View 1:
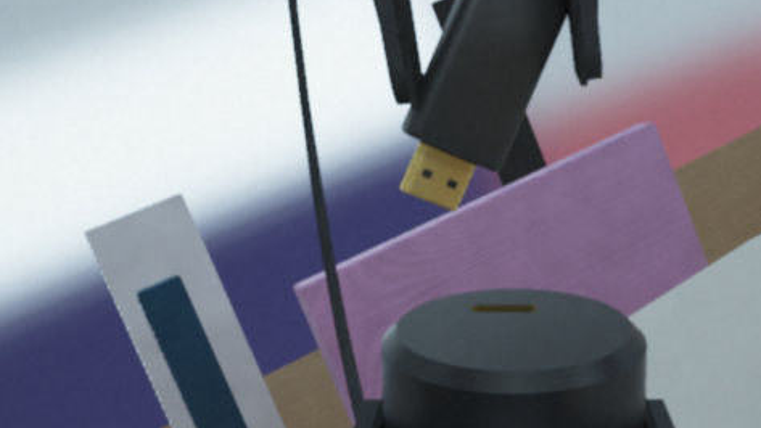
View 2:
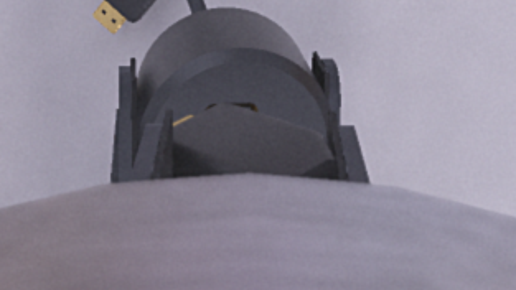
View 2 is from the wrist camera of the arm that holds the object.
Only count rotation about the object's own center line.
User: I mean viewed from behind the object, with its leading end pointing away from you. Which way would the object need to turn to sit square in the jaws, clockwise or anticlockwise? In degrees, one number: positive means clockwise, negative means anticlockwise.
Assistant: 19
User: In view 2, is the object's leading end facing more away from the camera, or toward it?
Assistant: Away
